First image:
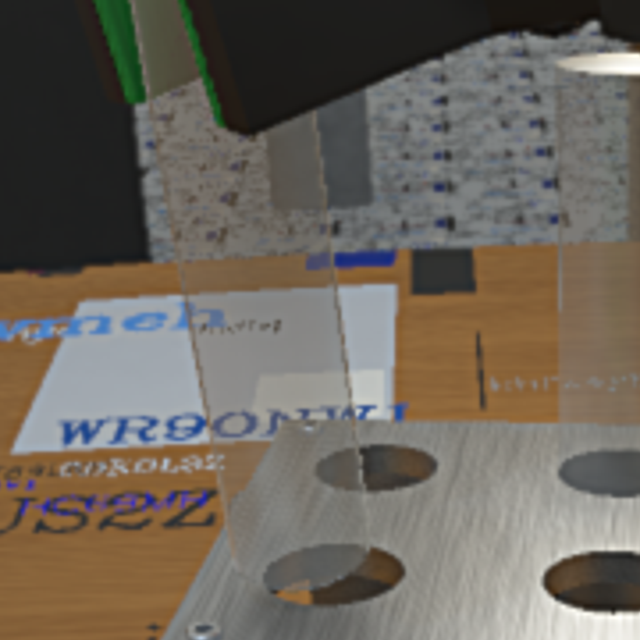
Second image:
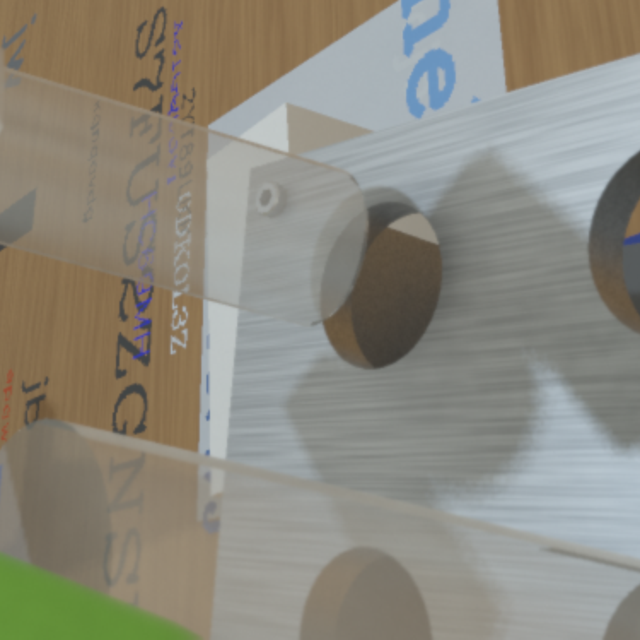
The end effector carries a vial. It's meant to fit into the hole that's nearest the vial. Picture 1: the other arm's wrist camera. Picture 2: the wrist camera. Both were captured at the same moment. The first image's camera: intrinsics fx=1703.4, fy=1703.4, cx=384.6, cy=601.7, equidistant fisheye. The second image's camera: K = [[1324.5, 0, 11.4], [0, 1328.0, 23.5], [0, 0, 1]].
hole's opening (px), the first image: (334, 573)
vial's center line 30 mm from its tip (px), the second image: (89, 180)
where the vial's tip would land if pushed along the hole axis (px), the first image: (304, 584)
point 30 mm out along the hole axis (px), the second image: (164, 214)
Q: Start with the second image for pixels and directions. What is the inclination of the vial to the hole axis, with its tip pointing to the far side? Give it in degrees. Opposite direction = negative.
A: -11
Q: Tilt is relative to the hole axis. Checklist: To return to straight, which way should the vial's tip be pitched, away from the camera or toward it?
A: The tip should be pitched 11° away from the camera.
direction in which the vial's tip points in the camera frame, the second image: [0.93, 0.29, 0.22]
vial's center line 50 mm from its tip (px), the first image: (247, 210)
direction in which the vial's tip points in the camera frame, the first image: [0.10, 0.79, 0.61]
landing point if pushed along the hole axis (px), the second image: (357, 258)
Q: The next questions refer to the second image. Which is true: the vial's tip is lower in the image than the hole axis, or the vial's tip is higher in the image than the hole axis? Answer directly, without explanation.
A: higher
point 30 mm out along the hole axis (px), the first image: (321, 363)
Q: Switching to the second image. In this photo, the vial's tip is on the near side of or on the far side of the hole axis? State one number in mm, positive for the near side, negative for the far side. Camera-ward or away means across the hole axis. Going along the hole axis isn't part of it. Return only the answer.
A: -4.4
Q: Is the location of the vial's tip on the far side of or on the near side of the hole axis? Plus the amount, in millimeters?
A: far side, 4.4 mm
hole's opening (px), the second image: (377, 284)
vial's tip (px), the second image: (327, 248)
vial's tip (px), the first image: (302, 553)
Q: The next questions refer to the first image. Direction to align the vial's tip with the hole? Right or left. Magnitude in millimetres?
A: right, 4.1 mm
